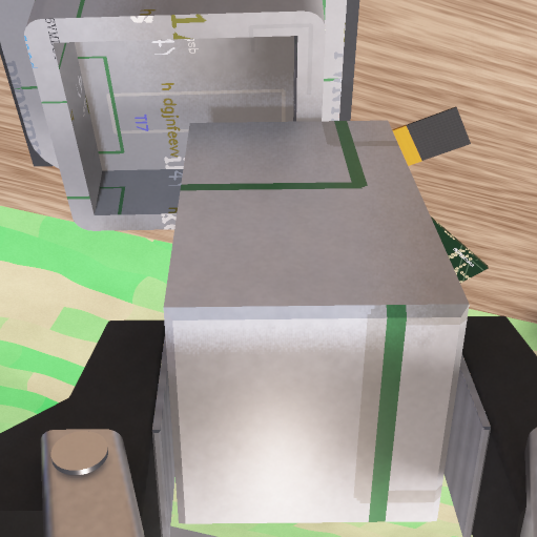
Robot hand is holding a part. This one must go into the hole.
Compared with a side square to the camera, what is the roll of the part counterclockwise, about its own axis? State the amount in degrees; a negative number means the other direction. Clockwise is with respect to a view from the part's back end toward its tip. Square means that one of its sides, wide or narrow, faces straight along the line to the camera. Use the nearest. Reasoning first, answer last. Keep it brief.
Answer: Across its tip, its midline runs from (199, 208) to (374, 206)
Square to the camera, that would run from (200, 217) to (374, 197)
So it's rolled about 7° clockwise
Answer: -7
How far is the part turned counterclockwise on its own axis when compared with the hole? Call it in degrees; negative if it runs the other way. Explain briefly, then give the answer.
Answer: Across its tip, its midline runs from (199, 208) to (374, 206)
Matched to the hole, that would run from (200, 210) to (374, 204)
So it's rolled about 1° clockwise
Answer: -1
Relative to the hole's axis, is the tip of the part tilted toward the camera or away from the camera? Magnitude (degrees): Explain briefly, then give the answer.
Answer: If it were straight, the part would be seen about 45° from end-on
It's seen about 27° from end-on
Its back end leans 45 - 27 = 18° toward the camera, so its tip points away from the camera
Answer: Away, 18 degrees
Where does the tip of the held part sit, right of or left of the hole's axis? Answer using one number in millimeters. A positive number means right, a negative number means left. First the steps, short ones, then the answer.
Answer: Tip at (286, 207), hole at (185, 135)
Gap along the axis ≈ 6.5 mm
Pushed straight in, it lands at (285, 178)
Its miss has a component of 101.2 px right
Scale that way ≈ 6.47 px/mm
Offset = 101.2 / 6.47 = 15.6 mm
Answer: 15.6
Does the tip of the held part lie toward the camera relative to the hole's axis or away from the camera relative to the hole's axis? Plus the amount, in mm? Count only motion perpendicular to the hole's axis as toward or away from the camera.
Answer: Away, 8.5 mm
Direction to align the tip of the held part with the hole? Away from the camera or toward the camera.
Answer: Toward
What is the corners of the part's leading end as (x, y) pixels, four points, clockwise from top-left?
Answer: (196, 126), (380, 124), (368, 280), (202, 282)
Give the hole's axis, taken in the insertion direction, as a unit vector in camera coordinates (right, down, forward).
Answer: [0.01, -0.74, 0.67]
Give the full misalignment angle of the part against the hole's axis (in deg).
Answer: 18 degrees
